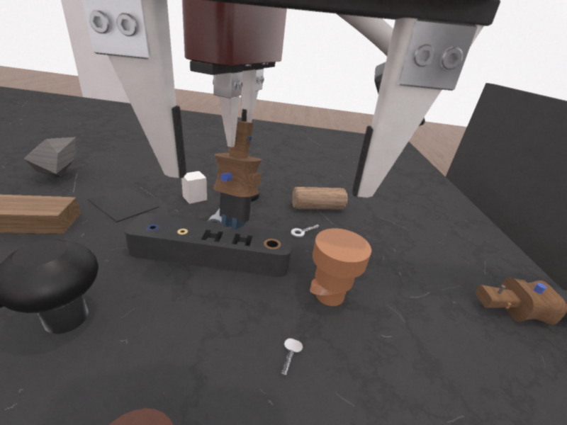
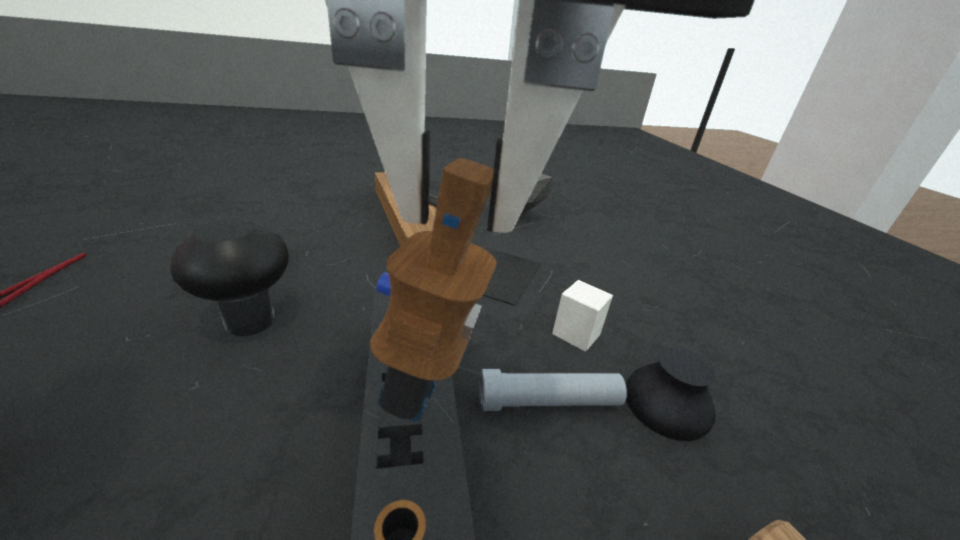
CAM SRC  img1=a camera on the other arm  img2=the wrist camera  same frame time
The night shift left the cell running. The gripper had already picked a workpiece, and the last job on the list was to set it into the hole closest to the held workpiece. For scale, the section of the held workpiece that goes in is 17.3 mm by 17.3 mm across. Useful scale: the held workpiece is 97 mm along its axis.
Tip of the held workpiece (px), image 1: (233, 226)
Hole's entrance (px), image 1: (242, 239)
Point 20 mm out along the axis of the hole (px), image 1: (243, 222)
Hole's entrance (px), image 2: (400, 444)
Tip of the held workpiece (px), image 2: (405, 402)
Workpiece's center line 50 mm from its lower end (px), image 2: (433, 303)
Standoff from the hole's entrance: 13.2 mm
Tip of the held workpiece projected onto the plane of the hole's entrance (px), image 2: (405, 424)
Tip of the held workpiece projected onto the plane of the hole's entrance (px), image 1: (233, 237)

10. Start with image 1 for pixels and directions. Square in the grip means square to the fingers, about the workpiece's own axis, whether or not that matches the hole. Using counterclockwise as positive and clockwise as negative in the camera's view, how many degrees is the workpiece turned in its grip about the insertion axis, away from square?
-10°

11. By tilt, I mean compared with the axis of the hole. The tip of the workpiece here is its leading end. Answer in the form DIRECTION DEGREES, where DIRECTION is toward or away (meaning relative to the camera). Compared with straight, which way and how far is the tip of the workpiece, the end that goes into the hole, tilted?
toward 12

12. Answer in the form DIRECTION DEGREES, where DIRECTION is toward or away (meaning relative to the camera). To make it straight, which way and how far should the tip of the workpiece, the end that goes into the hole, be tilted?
away 12

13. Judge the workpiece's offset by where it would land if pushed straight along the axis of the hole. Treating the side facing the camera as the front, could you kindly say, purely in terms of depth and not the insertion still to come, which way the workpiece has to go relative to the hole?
Toward the front

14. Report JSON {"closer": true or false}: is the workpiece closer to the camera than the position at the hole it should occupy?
{"closer": false}

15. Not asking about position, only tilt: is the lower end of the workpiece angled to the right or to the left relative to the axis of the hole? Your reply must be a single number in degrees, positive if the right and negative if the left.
-2

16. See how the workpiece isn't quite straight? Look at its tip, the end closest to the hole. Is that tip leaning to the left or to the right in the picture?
Left

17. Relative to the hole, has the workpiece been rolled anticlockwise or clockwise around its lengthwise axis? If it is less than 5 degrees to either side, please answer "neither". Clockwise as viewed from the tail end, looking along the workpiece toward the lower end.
Clockwise

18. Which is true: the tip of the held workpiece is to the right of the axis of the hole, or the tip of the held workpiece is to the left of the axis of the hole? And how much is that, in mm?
Left, 8.8 mm

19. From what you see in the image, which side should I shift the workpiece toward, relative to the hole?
The right
